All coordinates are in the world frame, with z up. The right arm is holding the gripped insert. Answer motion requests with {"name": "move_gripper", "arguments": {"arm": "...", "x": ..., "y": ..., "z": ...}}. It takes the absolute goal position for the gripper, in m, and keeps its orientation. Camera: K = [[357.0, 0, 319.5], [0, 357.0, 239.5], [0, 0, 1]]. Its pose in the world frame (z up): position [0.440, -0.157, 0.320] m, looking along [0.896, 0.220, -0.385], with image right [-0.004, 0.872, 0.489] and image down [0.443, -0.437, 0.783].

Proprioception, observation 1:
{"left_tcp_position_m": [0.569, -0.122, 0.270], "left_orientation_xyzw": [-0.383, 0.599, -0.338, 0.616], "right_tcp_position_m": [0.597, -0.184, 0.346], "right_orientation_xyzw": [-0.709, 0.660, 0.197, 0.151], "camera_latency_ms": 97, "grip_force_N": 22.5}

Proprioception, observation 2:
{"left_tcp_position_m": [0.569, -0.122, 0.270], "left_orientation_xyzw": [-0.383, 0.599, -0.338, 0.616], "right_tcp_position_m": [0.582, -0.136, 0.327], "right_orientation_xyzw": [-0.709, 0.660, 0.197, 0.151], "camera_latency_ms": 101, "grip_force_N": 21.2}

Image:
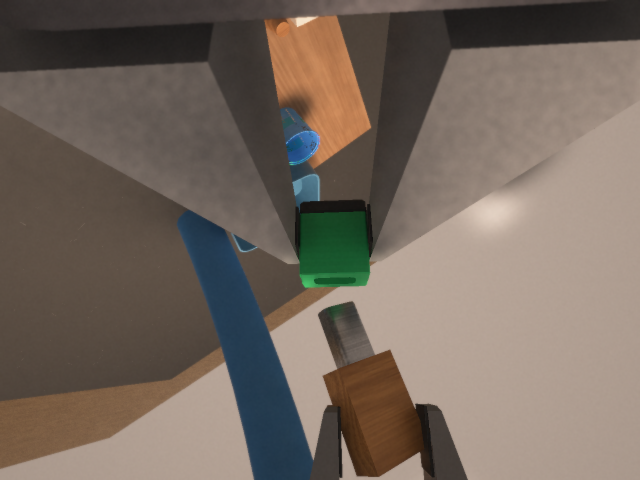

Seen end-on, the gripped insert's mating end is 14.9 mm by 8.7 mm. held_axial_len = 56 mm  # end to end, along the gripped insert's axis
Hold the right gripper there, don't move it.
{"name": "move_gripper", "arguments": {"arm": "right", "x": 0.582, "y": -0.136, "z": 0.327}}
